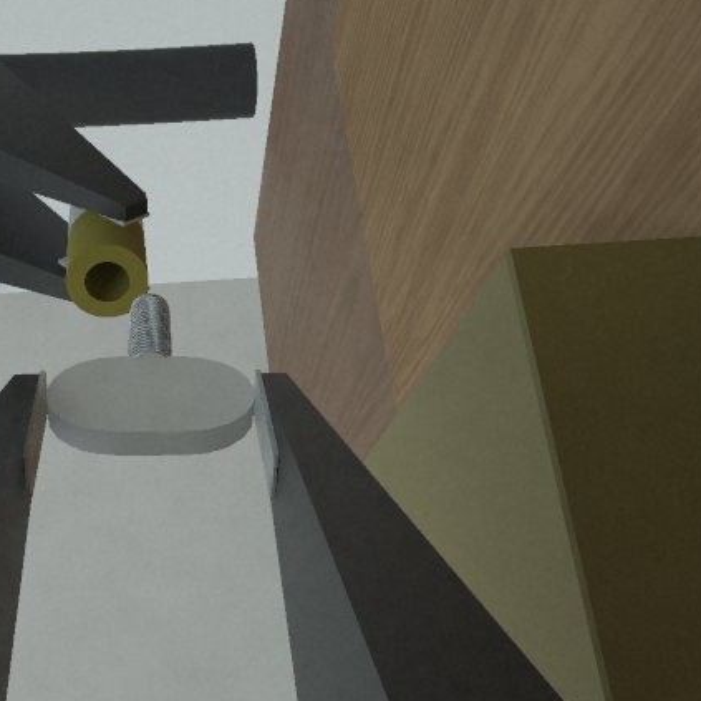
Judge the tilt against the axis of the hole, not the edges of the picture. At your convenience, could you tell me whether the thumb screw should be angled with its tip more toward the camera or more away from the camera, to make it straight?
Toward
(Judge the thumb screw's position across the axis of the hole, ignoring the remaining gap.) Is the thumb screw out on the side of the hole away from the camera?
Yes
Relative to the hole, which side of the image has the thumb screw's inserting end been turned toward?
Right
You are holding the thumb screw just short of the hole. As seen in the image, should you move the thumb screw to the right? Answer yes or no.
No
